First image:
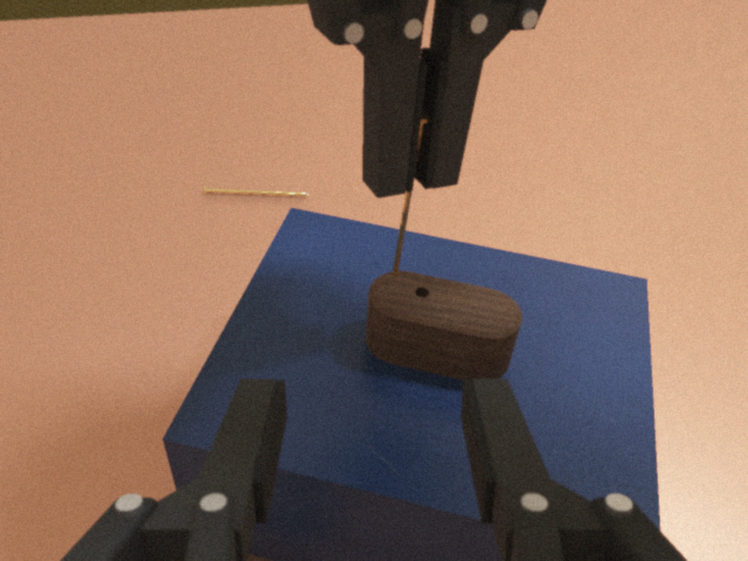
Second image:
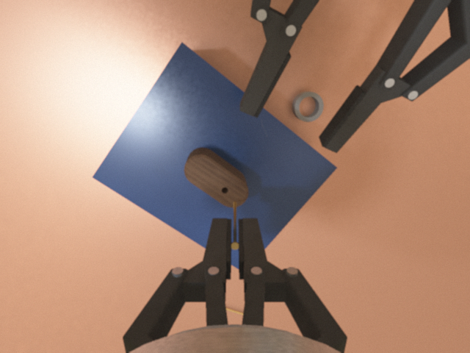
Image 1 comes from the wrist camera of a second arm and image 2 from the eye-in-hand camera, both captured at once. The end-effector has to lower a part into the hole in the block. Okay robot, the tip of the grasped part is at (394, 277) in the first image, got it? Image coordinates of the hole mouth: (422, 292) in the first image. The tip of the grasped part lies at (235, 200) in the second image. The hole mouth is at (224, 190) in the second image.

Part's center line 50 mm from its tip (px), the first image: (417, 144)
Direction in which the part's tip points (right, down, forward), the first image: [-0.11, 0.74, 0.67]
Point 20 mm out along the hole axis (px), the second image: (225, 201)
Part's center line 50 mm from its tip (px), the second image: (235, 237)
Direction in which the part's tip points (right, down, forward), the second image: [0.00, -0.31, 0.95]
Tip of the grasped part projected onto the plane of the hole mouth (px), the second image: (234, 199)
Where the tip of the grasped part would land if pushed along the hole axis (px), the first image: (393, 283)

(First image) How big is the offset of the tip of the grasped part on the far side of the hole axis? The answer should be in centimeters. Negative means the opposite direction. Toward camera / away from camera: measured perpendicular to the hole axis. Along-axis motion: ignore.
0.26

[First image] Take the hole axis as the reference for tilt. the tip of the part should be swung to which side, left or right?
right

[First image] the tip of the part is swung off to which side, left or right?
left

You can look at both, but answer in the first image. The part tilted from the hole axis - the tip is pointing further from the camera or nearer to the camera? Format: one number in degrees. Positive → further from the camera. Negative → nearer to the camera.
-2

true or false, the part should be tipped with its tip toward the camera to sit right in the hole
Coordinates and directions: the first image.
false
